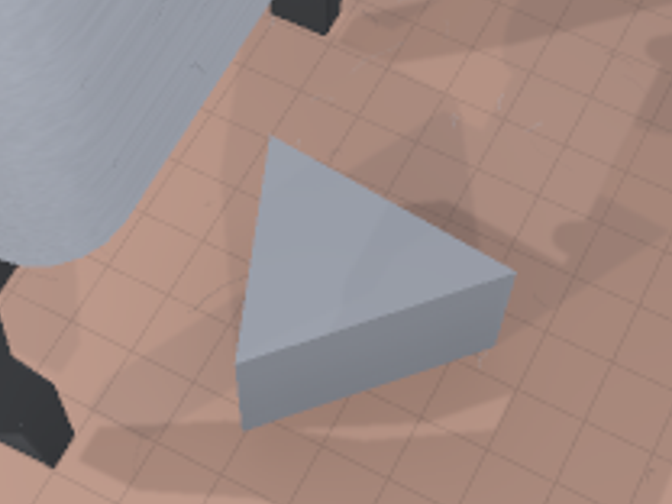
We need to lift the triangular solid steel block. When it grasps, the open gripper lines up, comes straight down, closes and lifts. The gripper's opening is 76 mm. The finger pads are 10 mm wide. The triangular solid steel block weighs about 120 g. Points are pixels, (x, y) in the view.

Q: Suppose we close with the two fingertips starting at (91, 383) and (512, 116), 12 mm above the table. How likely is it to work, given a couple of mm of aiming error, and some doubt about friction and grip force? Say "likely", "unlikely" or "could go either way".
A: could go either way
